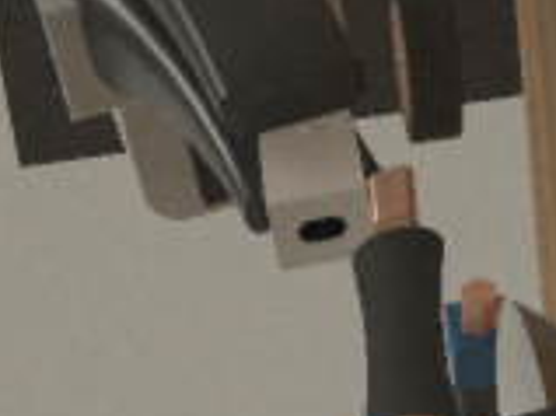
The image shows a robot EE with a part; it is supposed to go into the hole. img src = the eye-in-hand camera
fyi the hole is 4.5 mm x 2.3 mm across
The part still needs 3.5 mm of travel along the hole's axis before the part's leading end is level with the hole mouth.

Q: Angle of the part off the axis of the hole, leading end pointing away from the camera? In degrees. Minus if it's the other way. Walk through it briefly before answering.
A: Leading end at [391, 177]
30 mm back along its center line: [407, 378]
If it were straight, that would be at [438, 365]
The difference has a component of 7.8 px farther from the camera
At about 10.55 px/mm, that's 7.8 / 10.55 = 0.7 mm
Its rear end leans asin(0.7 / 30) = 1° that way, so its leading end points closer to the camera
So: -1
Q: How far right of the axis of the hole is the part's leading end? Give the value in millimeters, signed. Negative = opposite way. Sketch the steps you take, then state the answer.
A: Leading end at [391, 177], hole at [322, 229]
Gap along the axis ≈ 3.5 mm
Pushed straight in, it lands at [386, 158]
Its miss has a component of 77.2 px right
Scale that way ≈ 10.6 px/mm
Offset = 77.2 / 10.6 = 7.3 mm
So: 7.3
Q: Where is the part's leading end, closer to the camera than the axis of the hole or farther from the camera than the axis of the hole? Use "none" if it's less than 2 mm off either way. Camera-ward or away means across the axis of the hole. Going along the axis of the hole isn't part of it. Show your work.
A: Leading end at [391, 177], hole at [322, 229]
Gap along the axis ≈ 3.5 mm
Pushed straight in, it lands at [386, 158]
Its miss has a component of 55.8 px closer to the camera
Scale that way ≈ 9.34 px/mm
Offset = 55.8 / 9.34 = 6.0 mm
So: Closer
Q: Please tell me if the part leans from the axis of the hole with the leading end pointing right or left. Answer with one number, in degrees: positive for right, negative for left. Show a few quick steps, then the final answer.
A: Leading end at [391, 177]
30 mm back along its center line: [407, 378]
If it were straight, that would be at [438, 365]
The difference has a component of 32.2 px left
At about 13.12 px/mm, that's 32.2 / 13.12 = 2.5 mm
Its rear end leans asin(2.5 / 30) = 5° that way, so its leading end points right
So: 5
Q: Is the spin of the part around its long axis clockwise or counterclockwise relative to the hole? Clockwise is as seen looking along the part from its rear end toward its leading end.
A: Counterclockwise
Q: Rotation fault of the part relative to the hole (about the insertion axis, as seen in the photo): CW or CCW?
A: CCW
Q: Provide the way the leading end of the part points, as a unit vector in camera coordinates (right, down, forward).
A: [0.00, -0.66, 0.75]
